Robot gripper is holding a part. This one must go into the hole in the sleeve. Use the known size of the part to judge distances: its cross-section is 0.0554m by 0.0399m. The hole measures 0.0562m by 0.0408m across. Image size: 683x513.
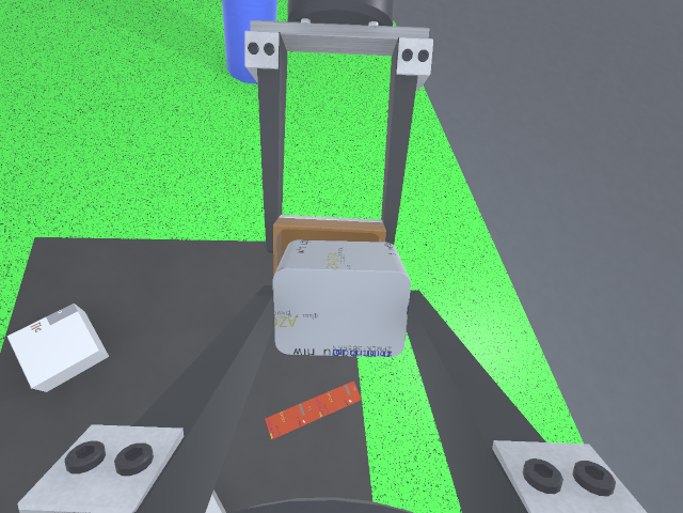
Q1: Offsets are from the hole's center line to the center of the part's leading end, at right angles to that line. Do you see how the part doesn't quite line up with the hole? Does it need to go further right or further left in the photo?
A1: It needs to go further left.

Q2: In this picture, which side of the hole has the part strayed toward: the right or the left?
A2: It has strayed toward the right.
